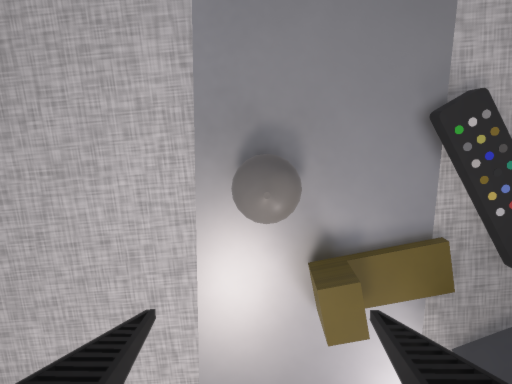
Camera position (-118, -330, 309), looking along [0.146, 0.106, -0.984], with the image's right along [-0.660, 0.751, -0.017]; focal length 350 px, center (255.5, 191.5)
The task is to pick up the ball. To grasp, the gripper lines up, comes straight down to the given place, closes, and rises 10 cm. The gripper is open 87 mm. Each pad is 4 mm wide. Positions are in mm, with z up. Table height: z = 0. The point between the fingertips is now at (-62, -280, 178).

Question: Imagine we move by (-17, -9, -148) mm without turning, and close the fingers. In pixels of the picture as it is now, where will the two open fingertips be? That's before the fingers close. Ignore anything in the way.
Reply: (213, 198) and (321, 197)

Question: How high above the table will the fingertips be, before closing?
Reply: 30 mm

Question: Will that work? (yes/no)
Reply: yes
